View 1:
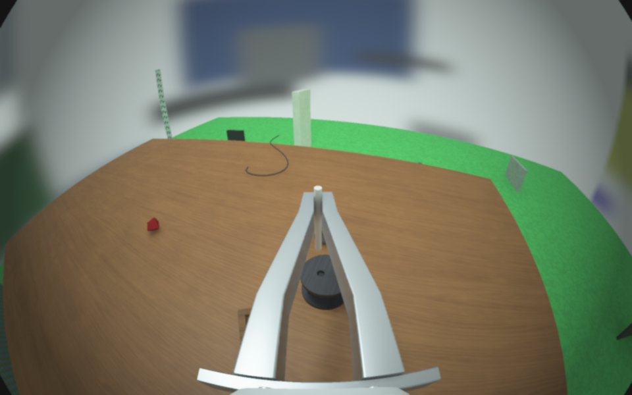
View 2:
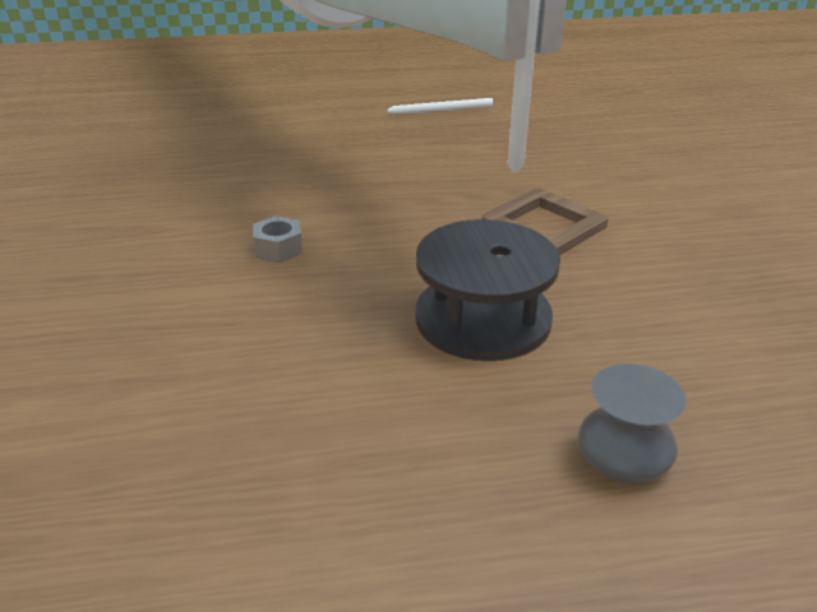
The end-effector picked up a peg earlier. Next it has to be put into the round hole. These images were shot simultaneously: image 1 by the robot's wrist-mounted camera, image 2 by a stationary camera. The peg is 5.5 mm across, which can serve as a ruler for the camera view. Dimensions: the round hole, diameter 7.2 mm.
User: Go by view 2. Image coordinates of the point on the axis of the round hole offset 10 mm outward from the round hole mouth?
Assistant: (502,225)
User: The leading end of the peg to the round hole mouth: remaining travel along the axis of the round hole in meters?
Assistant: 0.030 m
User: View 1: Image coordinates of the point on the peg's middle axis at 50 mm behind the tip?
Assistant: (318,203)
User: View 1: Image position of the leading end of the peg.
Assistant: (318,250)
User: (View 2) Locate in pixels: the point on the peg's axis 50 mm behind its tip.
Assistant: (528,16)
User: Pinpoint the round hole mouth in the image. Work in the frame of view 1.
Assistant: (320,273)
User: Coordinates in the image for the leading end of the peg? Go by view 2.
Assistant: (515,172)
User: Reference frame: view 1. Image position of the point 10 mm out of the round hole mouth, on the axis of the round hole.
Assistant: (320,266)
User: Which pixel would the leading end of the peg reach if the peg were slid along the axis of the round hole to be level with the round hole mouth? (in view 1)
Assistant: (318,271)
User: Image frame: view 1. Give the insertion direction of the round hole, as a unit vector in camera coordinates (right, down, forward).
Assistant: [0.00, 0.83, 0.56]
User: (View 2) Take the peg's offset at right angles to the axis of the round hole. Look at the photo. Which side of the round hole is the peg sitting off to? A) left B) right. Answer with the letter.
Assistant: B
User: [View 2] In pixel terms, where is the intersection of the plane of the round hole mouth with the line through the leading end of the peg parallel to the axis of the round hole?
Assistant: (508,250)
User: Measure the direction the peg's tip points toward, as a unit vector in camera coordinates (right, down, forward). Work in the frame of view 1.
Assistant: [0.00, 0.83, 0.56]
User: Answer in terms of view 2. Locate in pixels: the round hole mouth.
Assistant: (500,250)
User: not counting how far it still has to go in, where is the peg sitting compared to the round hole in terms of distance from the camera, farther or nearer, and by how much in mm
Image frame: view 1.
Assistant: farther, 1 mm
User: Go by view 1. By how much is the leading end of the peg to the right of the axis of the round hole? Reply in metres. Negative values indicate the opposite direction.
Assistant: -0.002
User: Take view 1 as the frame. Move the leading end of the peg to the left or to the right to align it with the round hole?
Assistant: right
